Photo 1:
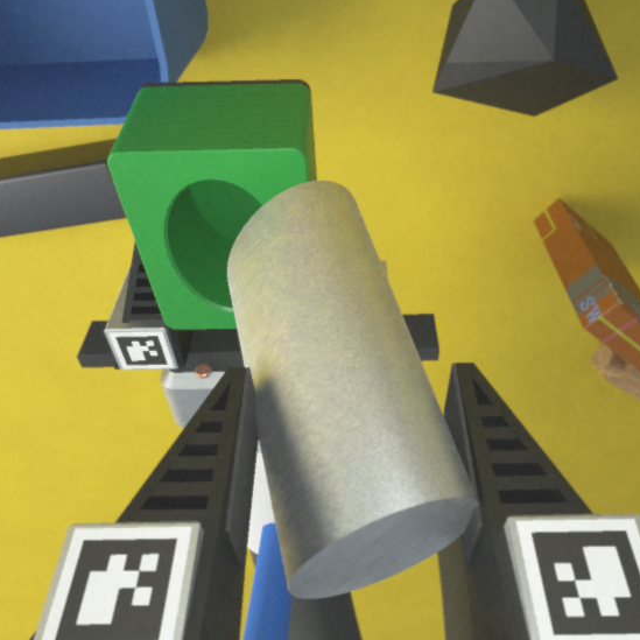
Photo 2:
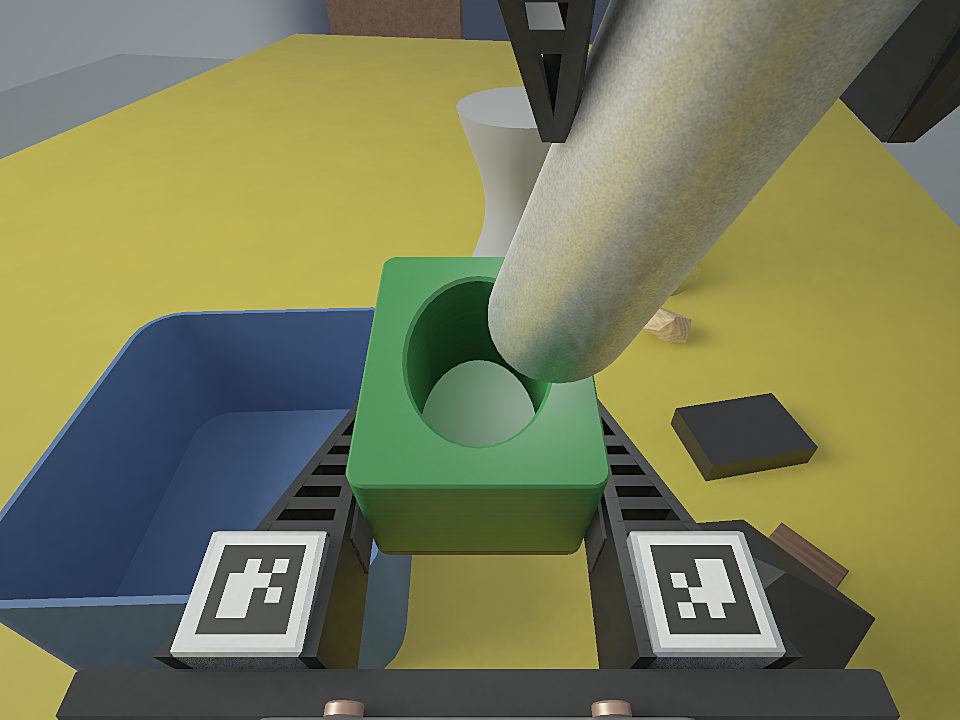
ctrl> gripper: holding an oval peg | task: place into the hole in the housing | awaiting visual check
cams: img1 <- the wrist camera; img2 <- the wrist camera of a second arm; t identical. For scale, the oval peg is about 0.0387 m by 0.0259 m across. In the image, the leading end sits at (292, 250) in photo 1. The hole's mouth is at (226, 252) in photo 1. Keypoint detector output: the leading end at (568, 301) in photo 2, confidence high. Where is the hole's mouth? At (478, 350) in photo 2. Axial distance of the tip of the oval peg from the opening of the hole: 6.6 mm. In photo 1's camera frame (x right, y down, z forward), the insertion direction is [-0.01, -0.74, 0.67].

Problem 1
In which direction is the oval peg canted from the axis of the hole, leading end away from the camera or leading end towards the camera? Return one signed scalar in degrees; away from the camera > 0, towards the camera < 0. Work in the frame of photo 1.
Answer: -2
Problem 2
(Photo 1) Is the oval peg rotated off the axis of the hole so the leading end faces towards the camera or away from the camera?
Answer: Towards
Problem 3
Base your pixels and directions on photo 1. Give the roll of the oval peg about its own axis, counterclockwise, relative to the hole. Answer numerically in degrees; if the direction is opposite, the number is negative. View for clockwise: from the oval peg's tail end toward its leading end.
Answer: -31
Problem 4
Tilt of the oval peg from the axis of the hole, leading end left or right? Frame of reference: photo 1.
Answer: Left
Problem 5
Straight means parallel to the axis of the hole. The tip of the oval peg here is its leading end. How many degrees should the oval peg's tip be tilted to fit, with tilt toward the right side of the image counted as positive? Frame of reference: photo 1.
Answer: 15°
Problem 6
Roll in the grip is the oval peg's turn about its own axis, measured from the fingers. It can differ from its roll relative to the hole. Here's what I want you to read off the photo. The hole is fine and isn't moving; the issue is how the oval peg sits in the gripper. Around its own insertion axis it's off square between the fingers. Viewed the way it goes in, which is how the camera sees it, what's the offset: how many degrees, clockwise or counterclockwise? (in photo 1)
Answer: 32 degrees clockwise
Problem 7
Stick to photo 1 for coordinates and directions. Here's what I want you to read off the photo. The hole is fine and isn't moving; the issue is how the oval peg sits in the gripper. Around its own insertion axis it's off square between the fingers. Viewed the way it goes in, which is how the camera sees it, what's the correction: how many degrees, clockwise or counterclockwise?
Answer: 32 degrees counterclockwise
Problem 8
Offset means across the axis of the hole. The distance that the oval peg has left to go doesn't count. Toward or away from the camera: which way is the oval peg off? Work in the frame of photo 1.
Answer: Toward the camera
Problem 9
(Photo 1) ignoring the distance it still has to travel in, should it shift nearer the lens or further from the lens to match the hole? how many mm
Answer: further from the lens, 9 mm
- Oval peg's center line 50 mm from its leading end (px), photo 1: (352, 458)
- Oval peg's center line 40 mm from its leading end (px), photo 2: (699, 86)
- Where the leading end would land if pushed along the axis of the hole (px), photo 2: (563, 326)
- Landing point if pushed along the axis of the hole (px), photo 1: (293, 231)
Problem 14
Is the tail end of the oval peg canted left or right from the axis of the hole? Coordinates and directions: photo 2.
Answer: Right
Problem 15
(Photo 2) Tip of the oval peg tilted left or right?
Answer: Left
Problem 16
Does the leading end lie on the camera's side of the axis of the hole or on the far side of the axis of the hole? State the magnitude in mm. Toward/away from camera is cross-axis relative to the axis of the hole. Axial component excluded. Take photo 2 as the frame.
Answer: Far side, 8 mm
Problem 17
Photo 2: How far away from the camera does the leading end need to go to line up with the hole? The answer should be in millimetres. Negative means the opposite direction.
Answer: -8
